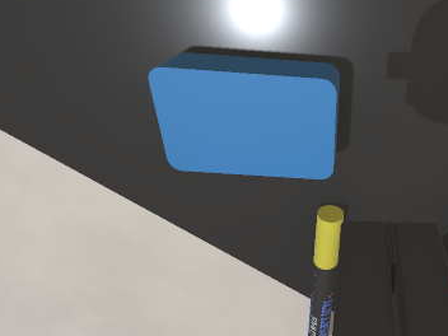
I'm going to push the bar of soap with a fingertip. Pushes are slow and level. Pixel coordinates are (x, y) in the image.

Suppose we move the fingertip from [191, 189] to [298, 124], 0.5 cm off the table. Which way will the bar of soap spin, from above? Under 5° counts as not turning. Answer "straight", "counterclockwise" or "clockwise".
counterclockwise
